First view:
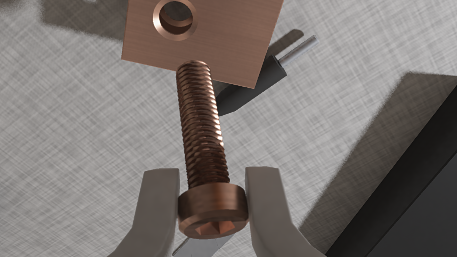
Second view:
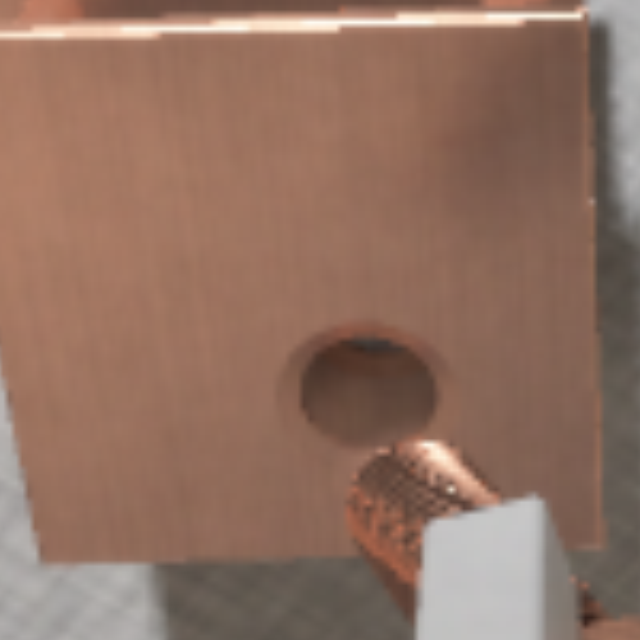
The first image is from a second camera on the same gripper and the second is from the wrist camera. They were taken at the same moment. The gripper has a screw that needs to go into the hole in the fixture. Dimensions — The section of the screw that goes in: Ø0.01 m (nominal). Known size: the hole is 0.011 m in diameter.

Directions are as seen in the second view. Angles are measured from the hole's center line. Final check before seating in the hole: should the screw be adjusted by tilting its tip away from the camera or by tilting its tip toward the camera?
It should be adjusted by tilting its tip 16° toward the camera.
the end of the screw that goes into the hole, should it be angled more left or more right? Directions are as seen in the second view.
right
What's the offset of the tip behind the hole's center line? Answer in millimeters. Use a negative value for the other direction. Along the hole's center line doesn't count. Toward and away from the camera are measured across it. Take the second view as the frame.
-8
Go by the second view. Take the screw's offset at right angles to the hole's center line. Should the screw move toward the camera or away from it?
away
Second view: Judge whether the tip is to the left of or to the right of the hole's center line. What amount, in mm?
right, 4 mm
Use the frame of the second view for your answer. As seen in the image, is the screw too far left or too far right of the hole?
Too far right
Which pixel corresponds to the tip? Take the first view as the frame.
(193, 71)
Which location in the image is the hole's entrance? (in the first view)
(175, 19)
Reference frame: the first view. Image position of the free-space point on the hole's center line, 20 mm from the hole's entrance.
(170, 41)
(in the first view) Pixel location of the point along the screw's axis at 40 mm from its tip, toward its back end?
(212, 205)
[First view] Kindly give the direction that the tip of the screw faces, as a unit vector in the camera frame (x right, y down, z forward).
[-0.15, -0.82, 0.55]
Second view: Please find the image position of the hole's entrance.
(368, 401)
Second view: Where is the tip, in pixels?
(413, 503)
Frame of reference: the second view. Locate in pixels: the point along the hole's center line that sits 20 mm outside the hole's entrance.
(349, 553)
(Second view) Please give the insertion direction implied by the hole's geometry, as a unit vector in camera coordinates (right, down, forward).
[0.00, -0.59, 0.81]
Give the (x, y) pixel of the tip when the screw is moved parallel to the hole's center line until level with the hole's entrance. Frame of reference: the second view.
(429, 316)
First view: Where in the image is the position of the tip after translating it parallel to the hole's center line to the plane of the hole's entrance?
(195, 40)
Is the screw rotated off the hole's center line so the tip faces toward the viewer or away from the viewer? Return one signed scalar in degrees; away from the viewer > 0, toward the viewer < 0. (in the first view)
-21
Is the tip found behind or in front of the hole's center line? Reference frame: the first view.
behind
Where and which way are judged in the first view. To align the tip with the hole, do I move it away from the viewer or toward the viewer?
toward
